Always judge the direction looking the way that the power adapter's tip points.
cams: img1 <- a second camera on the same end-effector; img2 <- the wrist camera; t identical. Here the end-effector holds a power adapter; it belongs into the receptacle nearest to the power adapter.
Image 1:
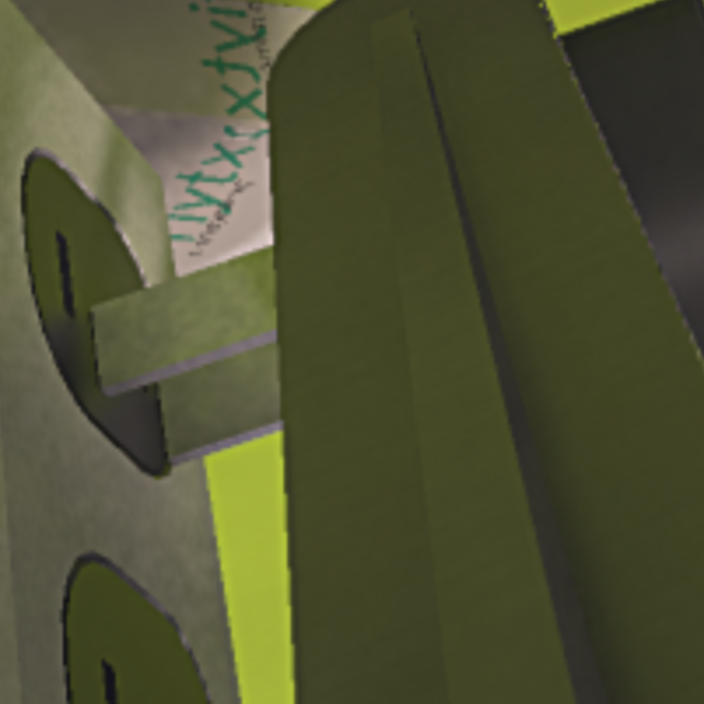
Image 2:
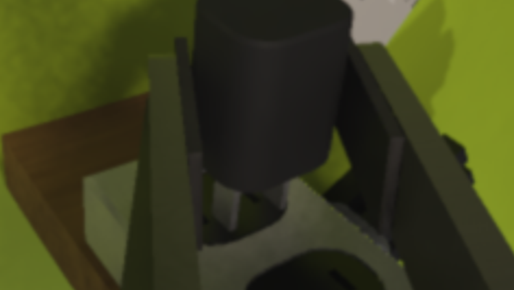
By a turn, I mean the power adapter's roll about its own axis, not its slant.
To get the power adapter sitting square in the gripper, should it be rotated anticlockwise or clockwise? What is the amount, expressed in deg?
Clockwise, 29°
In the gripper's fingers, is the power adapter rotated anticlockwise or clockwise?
Anticlockwise
